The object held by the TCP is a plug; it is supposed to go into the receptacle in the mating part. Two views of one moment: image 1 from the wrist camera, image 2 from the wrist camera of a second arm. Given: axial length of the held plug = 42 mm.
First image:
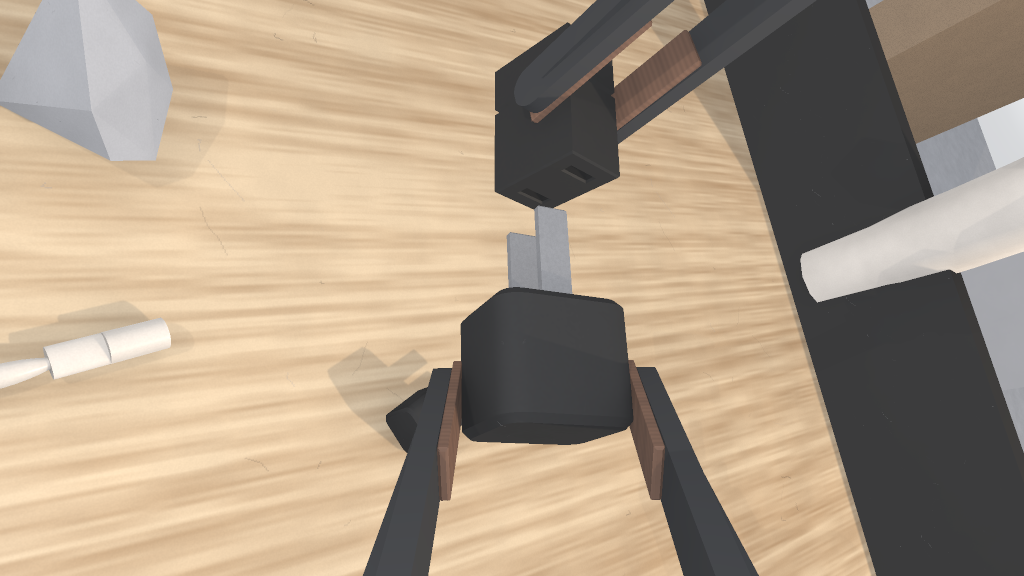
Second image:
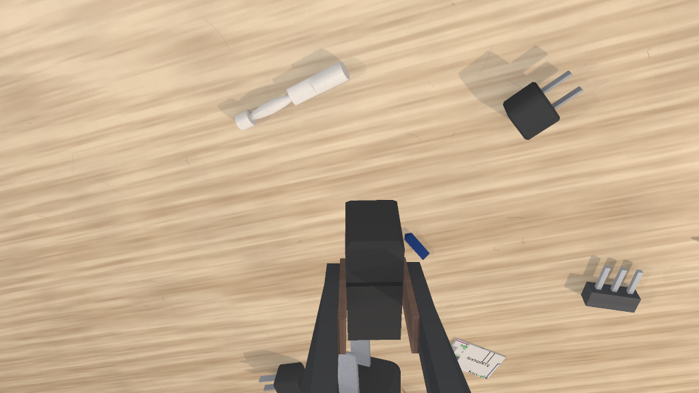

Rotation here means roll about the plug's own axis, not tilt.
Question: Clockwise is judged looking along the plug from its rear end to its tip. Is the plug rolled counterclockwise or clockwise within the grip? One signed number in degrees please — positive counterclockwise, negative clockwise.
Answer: -26
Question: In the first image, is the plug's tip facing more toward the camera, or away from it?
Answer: Away
